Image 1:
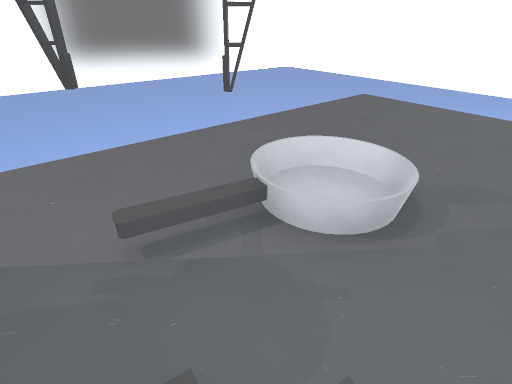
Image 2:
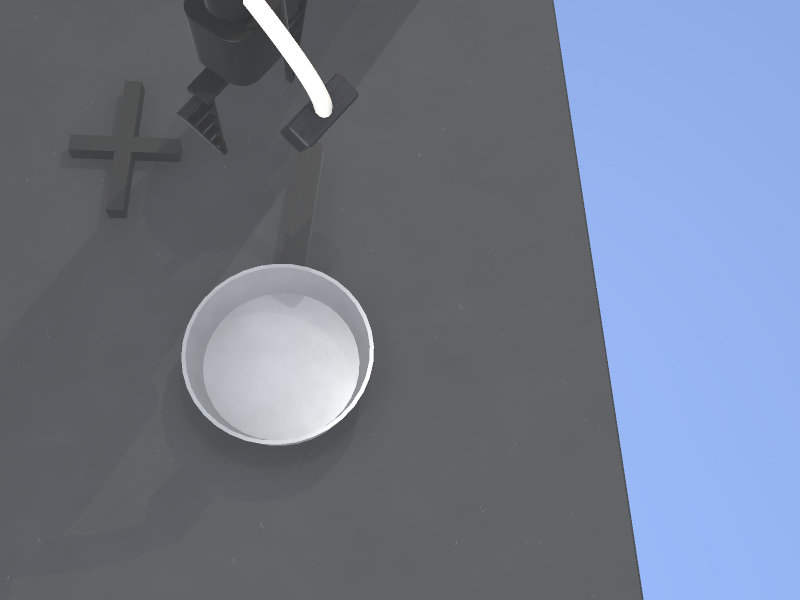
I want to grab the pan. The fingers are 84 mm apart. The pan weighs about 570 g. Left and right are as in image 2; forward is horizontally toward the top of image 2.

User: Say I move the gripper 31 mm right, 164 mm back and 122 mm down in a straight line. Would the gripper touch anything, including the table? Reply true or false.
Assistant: true
